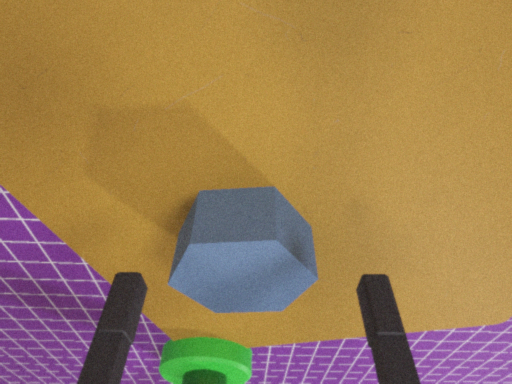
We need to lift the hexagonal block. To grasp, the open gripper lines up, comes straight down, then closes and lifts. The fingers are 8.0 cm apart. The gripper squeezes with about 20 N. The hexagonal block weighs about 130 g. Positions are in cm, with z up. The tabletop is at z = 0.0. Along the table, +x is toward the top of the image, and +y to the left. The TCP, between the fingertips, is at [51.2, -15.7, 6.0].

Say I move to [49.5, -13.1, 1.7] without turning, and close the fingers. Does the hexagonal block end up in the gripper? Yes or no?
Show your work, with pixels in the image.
Open fingertips: [122, 220] and [281, 220]
Their height above the table: 1.7 cm
Way in: a finger hits the hexagonal block at [284, 247].
Answer: No
